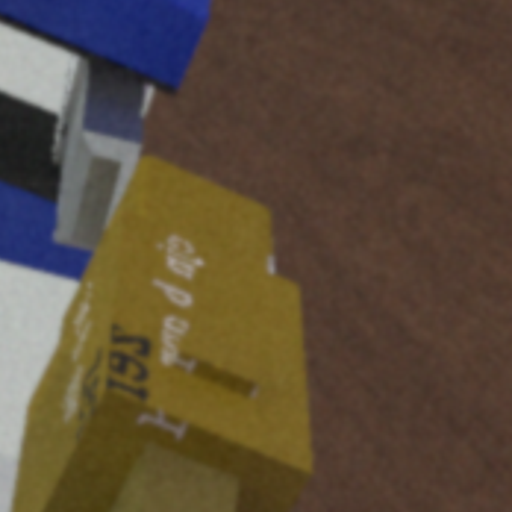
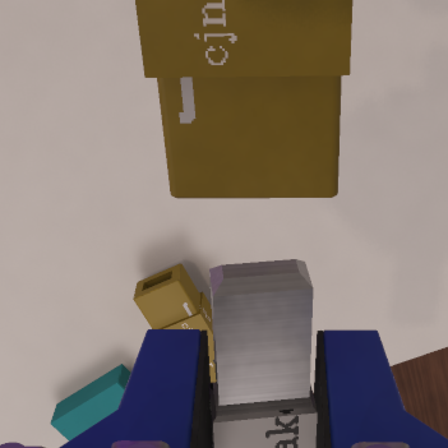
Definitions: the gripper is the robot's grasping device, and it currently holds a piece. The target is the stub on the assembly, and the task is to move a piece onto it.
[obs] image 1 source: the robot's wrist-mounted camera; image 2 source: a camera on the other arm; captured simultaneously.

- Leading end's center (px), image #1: (163, 268)
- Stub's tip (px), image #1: (96, 200)
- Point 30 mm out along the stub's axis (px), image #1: (83, 354)
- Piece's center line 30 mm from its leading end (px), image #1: (155, 429)
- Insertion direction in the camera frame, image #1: [0.03, -0.62, 0.78]
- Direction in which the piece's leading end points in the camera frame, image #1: [0.04, -0.60, 0.80]
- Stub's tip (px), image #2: (260, 268)
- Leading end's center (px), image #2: (256, 171)
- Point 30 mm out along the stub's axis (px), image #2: (256, 23)
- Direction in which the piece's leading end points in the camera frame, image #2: [0.04, 0.77, 0.63]
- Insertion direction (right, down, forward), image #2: [0.02, 0.79, 0.61]
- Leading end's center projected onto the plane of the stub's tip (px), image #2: (257, 237)
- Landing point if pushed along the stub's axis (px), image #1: (164, 222)
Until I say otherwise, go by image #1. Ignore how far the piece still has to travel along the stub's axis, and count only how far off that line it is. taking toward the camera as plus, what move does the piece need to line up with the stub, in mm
+2 mm
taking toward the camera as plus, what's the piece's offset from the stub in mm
-2 mm
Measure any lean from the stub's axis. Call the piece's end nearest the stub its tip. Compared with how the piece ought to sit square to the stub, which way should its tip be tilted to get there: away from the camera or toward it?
Toward it
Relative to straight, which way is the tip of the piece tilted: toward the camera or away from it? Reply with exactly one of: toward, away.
away
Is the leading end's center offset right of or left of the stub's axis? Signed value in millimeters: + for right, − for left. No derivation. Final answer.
+7
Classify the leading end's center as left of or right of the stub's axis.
Right
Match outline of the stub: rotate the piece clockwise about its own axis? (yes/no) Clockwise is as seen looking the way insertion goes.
No
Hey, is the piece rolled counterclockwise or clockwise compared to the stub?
Clockwise
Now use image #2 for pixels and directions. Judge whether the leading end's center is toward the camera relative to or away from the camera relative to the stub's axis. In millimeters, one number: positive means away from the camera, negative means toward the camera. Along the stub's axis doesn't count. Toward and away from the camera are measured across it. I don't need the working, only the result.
+7
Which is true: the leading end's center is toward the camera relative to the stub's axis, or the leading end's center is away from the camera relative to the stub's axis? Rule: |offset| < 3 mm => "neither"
Away
